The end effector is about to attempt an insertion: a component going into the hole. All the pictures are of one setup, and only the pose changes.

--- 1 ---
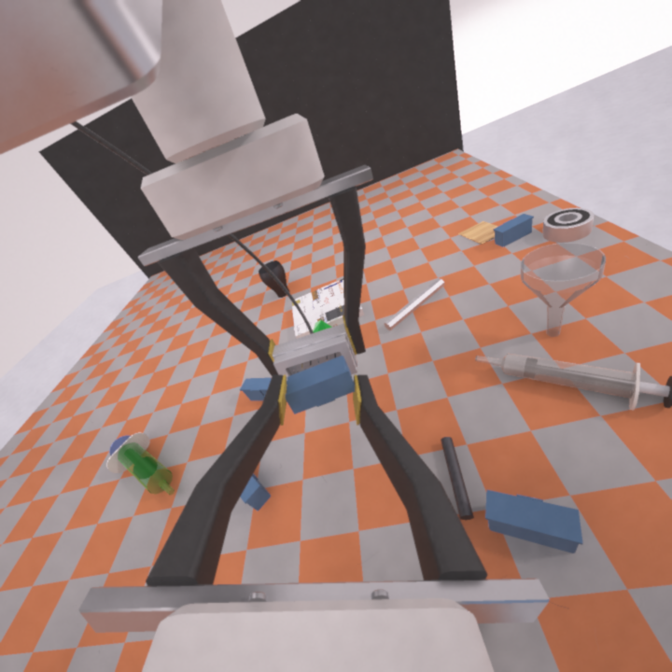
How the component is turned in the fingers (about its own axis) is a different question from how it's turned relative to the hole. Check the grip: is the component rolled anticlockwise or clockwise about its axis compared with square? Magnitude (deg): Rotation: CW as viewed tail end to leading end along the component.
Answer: anticlockwise, 23°

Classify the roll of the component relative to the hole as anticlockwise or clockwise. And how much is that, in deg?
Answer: anticlockwise, 3°

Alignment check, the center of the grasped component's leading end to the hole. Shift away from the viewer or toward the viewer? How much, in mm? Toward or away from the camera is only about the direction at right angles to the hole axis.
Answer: away, 2.8 mm
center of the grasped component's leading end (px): (318, 374)
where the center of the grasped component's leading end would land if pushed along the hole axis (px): (318, 365)

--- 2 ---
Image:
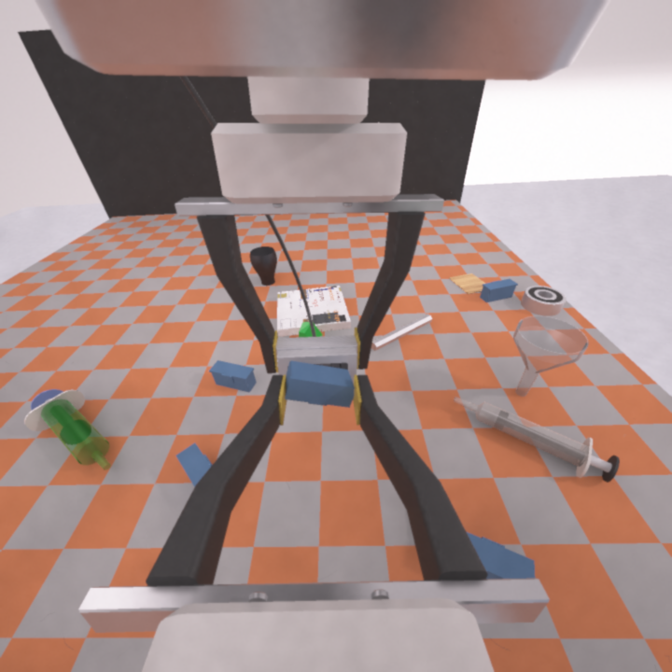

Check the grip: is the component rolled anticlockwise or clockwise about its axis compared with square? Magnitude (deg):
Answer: clockwise, 16°

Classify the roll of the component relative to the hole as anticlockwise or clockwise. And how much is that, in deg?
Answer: clockwise, 17°

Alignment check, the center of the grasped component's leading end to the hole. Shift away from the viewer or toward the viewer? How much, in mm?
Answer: away, 2.1 mm
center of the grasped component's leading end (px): (317, 374)
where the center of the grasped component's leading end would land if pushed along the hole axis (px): (316, 370)

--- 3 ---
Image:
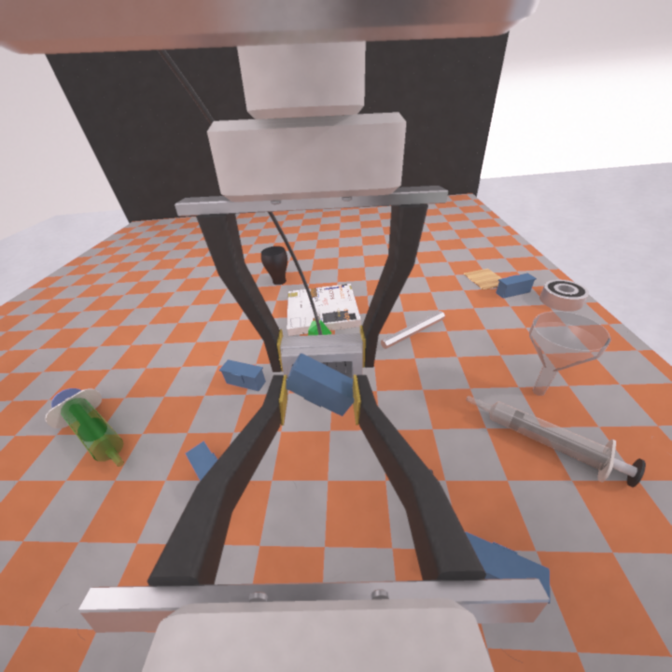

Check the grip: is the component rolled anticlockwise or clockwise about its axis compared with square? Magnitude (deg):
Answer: clockwise, 28°

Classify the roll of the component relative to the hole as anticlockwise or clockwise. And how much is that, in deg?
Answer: clockwise, 32°

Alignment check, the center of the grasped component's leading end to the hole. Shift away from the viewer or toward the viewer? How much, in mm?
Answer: 0.0 mm
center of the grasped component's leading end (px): (322, 374)
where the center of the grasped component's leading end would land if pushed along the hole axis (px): (322, 371)

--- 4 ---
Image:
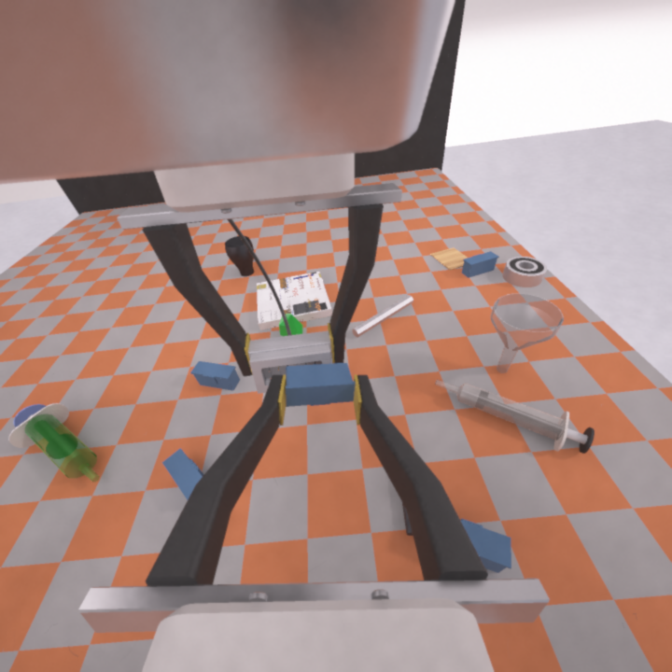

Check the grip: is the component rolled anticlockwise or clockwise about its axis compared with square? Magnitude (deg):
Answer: clockwise, 2°

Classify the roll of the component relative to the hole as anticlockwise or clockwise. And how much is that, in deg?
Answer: clockwise, 7°

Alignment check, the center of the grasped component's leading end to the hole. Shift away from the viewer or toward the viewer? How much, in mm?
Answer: away, 2.6 mm
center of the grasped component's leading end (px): (316, 372)
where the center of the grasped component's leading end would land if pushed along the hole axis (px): (316, 368)

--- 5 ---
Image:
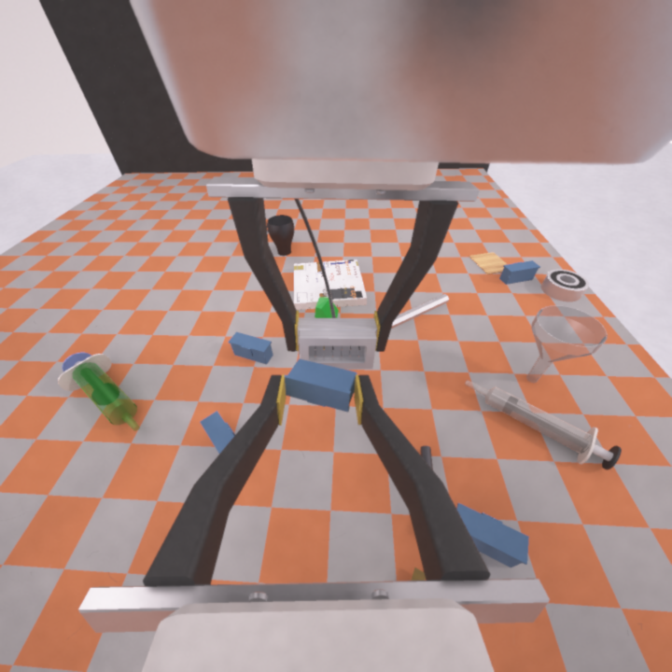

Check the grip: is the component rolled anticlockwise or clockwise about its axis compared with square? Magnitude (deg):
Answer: 0°

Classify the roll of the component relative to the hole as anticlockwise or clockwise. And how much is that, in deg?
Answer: 0°

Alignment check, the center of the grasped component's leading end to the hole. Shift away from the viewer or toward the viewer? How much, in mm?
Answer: toward, 2.0 mm
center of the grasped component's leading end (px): (326, 373)
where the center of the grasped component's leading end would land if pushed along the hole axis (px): (326, 357)

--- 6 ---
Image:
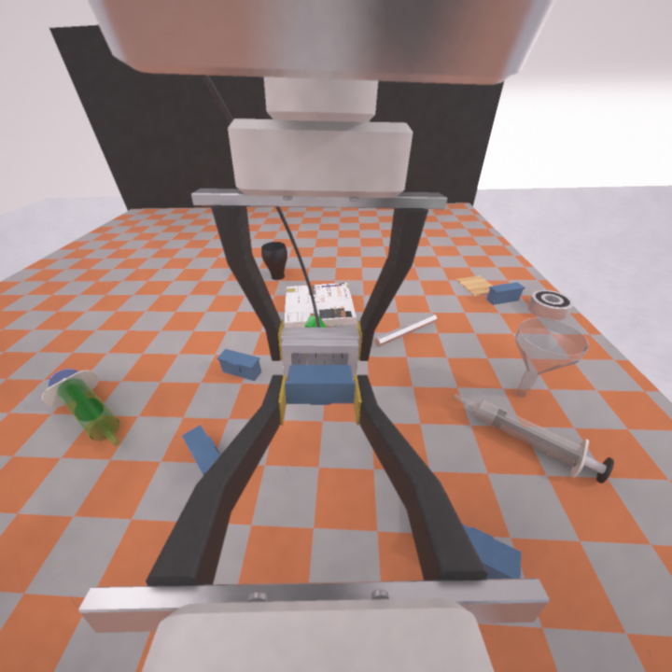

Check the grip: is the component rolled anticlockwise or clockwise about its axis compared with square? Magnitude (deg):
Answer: 0°

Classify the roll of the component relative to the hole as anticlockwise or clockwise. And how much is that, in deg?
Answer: 0°

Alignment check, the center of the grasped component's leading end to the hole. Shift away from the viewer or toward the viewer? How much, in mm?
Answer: 0.0 mm
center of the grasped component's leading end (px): (320, 374)
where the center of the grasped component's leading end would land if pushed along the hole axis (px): (320, 362)

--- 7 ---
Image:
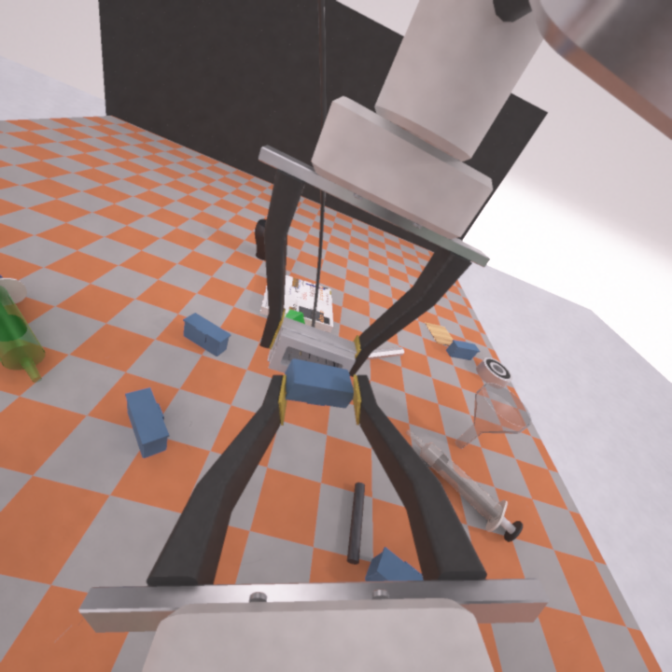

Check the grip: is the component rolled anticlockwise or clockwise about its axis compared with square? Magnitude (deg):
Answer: clockwise, 25°

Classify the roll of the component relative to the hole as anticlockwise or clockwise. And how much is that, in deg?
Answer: clockwise, 1°

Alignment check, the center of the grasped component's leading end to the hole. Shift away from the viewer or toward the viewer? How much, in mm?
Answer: toward, 0.5 mm
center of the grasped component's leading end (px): (317, 371)
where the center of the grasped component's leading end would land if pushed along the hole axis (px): (316, 364)

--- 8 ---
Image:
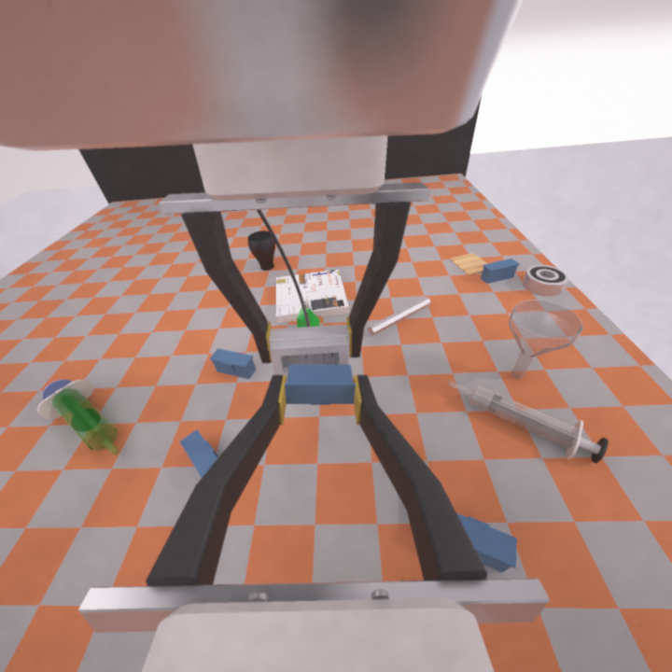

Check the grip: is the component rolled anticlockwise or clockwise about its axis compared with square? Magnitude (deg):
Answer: 0°

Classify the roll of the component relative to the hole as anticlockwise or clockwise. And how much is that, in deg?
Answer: clockwise, 3°

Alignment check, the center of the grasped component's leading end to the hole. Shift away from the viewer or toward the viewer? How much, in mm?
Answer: away, 0.4 mm
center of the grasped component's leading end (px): (320, 373)
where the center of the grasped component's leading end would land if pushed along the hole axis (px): (319, 362)
